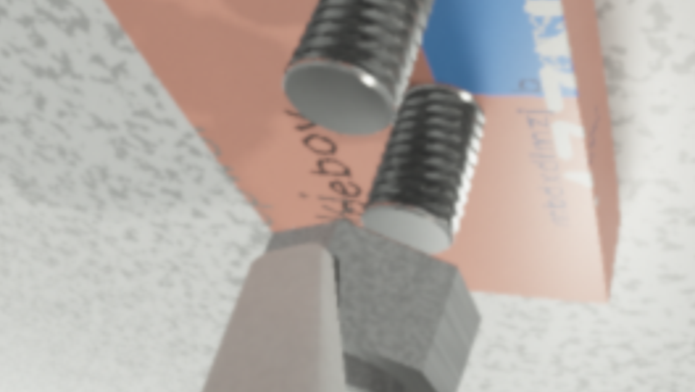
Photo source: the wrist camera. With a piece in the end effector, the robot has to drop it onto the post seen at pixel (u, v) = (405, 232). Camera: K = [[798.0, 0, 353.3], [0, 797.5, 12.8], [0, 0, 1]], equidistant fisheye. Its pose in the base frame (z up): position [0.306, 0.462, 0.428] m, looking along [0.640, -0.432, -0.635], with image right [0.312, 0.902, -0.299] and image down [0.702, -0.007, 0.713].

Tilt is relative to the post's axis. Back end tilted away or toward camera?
away
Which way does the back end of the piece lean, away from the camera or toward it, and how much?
Away from the camera, 2 degrees.
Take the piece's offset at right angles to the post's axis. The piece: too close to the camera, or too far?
Too close
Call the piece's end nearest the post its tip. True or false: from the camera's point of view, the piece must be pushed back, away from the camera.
True
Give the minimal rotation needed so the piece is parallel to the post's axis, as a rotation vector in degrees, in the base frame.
[-4, 0, 0]
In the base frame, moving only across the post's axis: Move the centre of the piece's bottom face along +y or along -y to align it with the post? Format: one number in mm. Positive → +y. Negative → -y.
-4.8
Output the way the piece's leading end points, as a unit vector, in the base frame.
[-0.01, 0.06, -1.00]
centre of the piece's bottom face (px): (379, 274)
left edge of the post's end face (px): (360, 218)
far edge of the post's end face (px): (399, 251)
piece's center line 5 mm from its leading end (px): (360, 319)
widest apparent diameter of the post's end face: 95 px
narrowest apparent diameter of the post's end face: 41 px
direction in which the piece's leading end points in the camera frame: [0.35, -0.72, 0.60]
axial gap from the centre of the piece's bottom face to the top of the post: 12.3 mm
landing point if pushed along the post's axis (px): (412, 171)
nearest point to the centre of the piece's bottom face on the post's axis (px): (376, 324)
